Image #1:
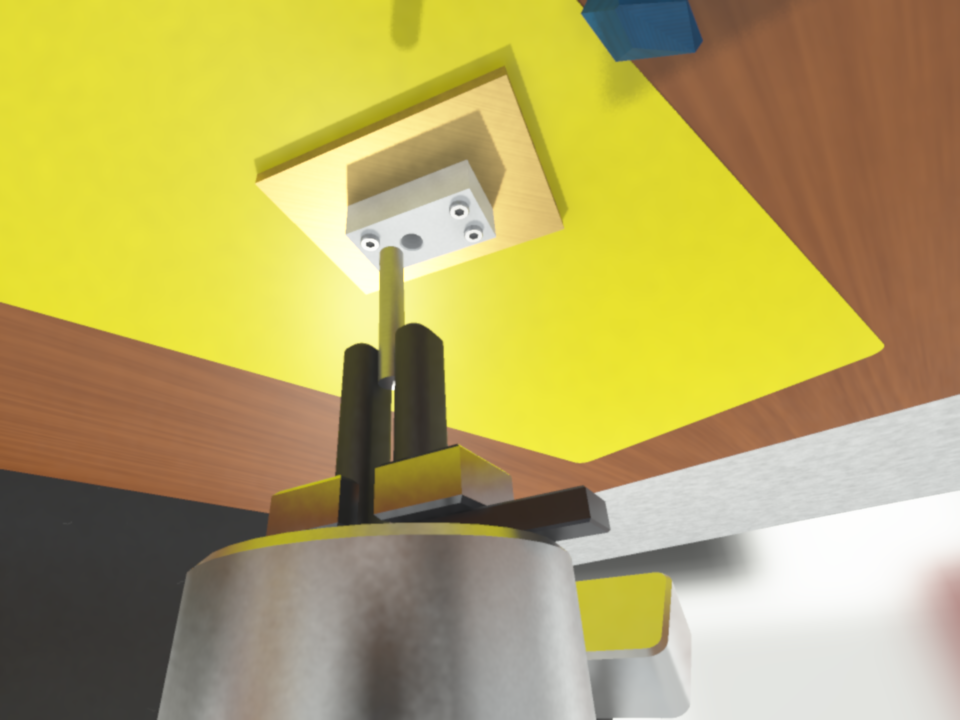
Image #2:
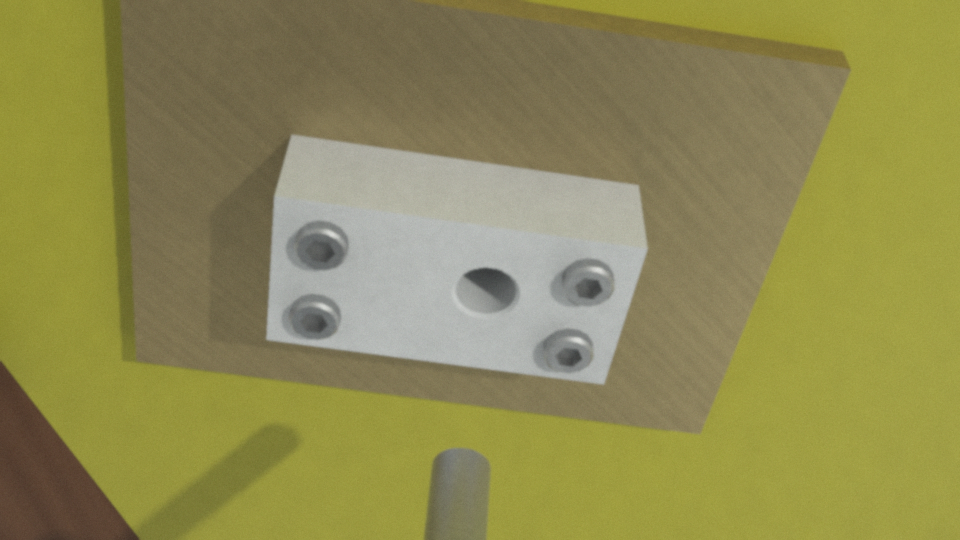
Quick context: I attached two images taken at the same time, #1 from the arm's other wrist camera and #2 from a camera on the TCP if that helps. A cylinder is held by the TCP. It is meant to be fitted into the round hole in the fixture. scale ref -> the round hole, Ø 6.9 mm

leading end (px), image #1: (391, 254)
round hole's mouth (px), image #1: (411, 242)
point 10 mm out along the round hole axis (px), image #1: (412, 267)
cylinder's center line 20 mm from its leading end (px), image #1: (391, 312)
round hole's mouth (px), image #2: (485, 293)
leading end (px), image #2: (461, 467)
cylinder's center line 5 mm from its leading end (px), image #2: (458, 503)
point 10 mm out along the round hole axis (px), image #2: (483, 354)
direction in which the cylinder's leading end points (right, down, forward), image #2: [0.06, -0.63, 0.77]
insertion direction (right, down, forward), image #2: [0.03, -0.63, 0.78]
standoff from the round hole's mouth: 15.1 mm
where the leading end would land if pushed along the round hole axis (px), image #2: (466, 370)
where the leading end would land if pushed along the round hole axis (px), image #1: (392, 214)
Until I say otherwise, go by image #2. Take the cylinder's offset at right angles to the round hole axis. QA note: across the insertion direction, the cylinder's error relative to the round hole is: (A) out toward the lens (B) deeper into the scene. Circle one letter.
B
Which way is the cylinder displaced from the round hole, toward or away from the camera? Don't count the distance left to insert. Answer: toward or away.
away
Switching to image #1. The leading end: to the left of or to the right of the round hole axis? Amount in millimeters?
5.9 mm left
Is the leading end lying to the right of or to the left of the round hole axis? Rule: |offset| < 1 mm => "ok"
left
